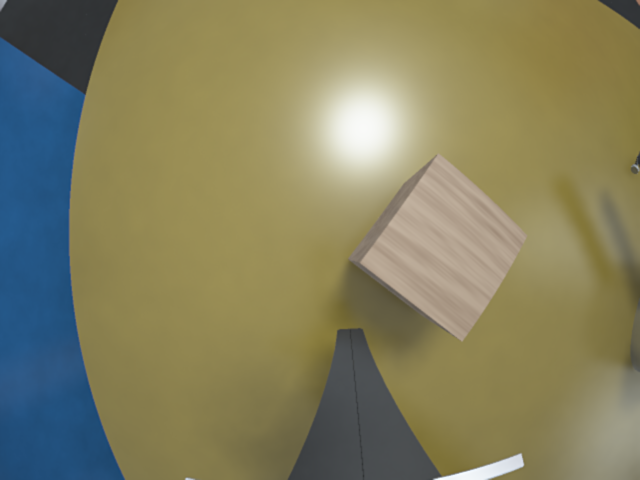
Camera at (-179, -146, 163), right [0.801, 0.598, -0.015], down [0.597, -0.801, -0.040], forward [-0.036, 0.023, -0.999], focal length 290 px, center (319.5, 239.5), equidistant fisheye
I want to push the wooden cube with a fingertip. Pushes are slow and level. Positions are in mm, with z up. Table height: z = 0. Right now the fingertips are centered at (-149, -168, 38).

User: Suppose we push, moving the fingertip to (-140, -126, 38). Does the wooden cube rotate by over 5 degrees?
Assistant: No

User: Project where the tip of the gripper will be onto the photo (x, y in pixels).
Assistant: (421, 265)

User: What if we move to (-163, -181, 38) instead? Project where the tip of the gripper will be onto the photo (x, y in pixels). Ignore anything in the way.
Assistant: (306, 336)

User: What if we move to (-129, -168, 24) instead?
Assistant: (377, 345)

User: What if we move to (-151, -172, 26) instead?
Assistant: (337, 328)
